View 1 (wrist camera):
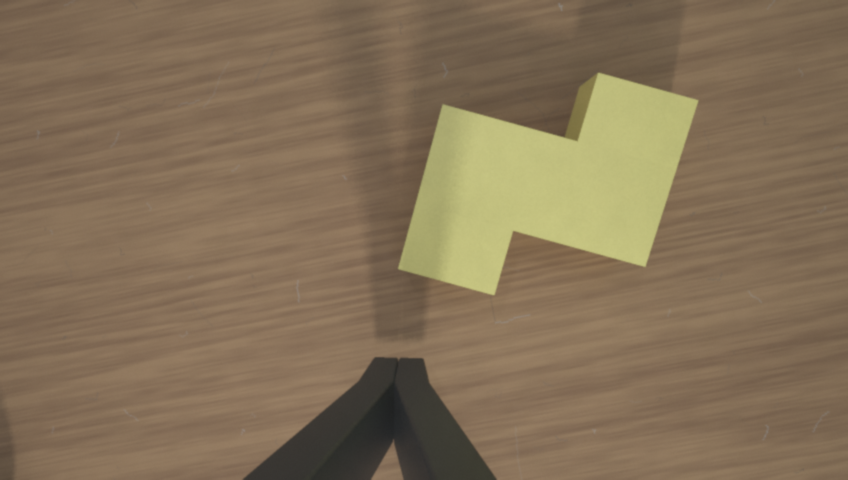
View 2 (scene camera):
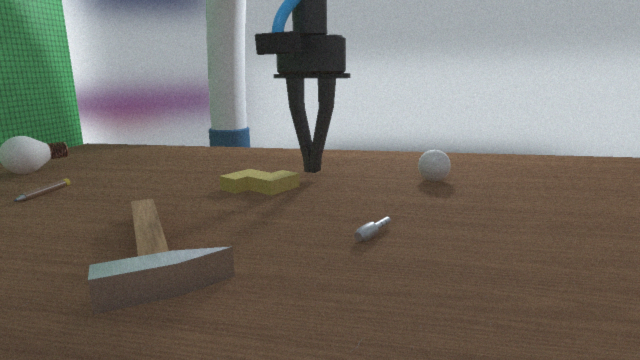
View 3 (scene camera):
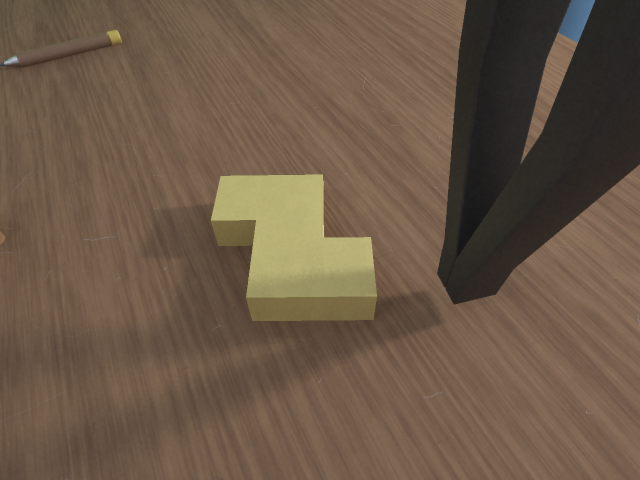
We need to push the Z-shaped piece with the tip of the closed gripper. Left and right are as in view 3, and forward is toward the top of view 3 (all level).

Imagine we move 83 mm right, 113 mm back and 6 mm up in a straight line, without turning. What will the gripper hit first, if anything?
The ball
